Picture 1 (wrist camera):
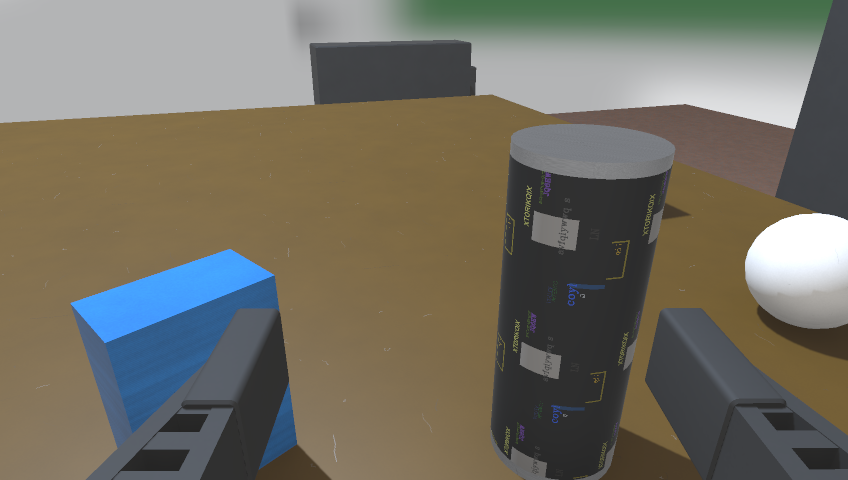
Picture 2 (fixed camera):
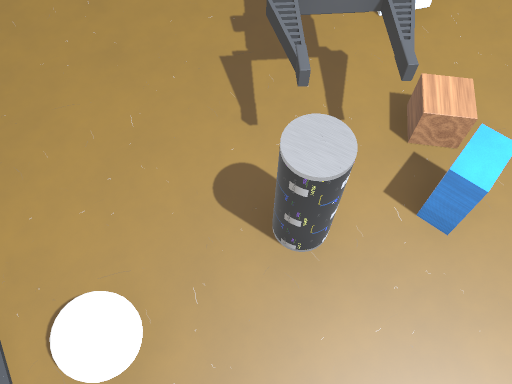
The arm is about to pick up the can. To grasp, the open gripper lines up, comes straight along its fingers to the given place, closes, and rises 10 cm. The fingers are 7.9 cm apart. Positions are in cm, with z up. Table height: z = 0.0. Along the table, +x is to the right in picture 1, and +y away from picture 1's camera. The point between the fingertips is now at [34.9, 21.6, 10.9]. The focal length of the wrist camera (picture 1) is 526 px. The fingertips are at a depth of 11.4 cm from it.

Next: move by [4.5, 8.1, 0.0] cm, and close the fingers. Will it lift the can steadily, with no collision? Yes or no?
Yes
